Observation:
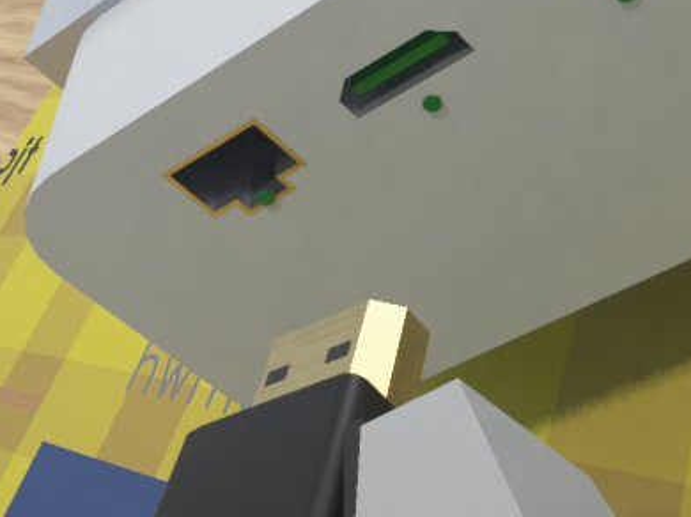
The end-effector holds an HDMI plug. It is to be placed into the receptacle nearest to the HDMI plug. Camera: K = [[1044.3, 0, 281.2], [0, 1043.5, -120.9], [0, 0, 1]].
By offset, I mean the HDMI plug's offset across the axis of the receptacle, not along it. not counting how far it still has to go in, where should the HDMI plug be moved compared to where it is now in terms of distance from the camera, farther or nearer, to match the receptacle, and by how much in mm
nearer, 0.9 mm

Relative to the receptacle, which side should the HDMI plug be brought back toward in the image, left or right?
Right

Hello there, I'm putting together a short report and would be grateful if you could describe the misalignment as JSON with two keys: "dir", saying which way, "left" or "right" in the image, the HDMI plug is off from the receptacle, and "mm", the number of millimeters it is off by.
{"dir": "left", "mm": 6.0}

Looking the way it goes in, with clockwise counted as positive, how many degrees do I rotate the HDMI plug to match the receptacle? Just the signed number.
+3

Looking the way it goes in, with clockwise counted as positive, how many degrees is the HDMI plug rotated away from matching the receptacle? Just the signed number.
-3

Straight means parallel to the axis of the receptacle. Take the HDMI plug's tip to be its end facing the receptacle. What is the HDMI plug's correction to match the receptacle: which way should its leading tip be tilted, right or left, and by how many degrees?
Left, 14 degrees

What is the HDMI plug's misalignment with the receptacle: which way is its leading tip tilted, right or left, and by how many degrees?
Right, 14 degrees

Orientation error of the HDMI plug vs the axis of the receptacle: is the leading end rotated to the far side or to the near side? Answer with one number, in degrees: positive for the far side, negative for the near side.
5

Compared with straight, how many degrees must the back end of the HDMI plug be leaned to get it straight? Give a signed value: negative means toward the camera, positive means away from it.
+5°
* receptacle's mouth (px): (399, 70)
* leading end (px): (341, 337)
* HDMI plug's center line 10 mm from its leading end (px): (306, 456)
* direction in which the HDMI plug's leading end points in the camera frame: [0.29, -0.44, 0.85]
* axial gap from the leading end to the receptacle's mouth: 29.0 mm
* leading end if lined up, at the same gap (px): (419, 329)
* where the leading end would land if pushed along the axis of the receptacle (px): (339, 78)
